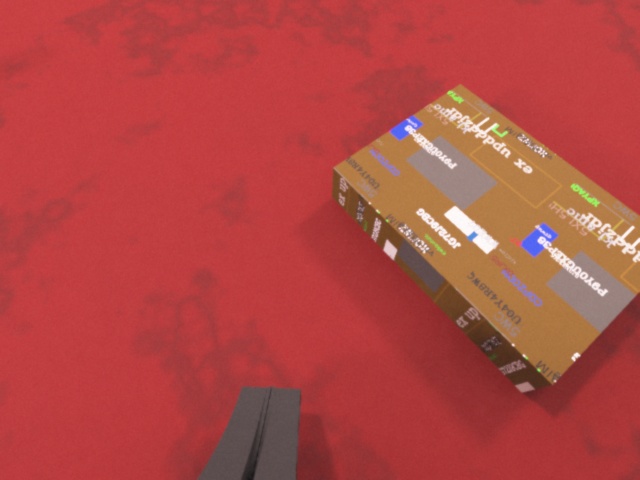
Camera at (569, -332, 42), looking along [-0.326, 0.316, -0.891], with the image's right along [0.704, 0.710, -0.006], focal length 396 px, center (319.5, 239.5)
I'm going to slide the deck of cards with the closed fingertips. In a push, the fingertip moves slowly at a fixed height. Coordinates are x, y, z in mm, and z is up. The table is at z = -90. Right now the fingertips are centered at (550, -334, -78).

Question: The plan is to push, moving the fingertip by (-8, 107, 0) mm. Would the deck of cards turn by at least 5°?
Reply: Yes.
